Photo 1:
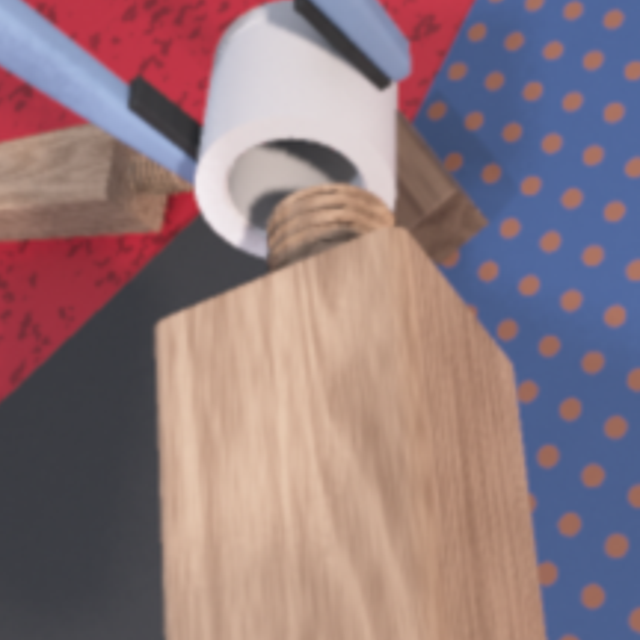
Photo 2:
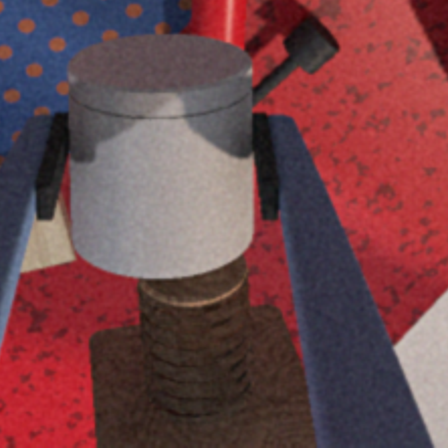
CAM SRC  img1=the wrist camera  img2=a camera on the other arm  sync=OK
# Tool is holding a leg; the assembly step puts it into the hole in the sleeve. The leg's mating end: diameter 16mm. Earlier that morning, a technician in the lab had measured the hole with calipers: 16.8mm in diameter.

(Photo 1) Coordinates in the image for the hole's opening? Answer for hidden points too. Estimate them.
(295, 193)
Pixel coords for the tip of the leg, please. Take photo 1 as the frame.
(330, 226)
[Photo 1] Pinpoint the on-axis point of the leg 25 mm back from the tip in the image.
(344, 391)
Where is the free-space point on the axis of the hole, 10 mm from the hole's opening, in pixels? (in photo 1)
(291, 249)
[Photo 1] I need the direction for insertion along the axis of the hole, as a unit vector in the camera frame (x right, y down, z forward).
[-0.01, -0.74, 0.67]
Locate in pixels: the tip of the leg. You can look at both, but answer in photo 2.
(191, 264)
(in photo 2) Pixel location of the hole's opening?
(162, 230)
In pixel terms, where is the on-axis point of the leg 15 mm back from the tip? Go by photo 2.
(198, 359)
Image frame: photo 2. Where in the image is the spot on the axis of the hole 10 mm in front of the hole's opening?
(163, 299)
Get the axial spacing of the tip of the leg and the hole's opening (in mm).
6.3
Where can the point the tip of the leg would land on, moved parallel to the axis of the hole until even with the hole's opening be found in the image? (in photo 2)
(191, 221)
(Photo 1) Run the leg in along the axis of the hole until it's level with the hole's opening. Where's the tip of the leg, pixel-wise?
(332, 191)
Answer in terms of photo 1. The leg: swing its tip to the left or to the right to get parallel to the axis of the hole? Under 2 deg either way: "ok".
right
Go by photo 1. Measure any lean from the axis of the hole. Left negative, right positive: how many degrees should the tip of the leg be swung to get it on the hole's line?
6°
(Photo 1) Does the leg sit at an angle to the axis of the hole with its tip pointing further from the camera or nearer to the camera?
nearer
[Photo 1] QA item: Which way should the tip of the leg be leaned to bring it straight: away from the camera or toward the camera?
The tip should be leaned 2° away from the camera.
